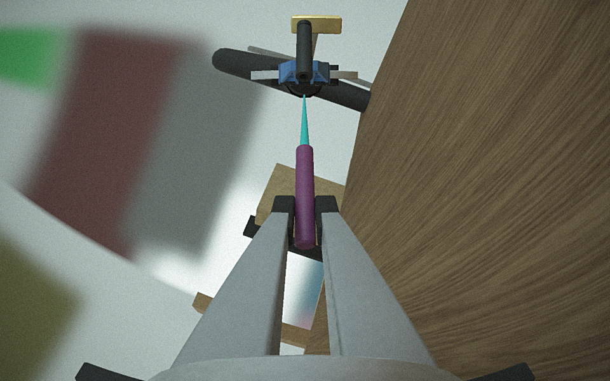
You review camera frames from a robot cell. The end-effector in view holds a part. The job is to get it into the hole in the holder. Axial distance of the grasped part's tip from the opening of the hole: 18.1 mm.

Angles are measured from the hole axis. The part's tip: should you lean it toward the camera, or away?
toward

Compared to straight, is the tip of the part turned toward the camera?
No

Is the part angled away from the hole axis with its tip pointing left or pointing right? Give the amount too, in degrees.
0 deg

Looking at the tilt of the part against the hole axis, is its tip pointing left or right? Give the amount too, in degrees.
0 deg
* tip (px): (304, 95)
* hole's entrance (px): (304, 76)
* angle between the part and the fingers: 35 deg
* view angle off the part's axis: 36 deg
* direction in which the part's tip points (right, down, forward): [-0.01, -0.82, 0.57]
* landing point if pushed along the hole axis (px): (304, 75)
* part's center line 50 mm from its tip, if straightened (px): (304, 158)
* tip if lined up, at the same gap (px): (304, 96)
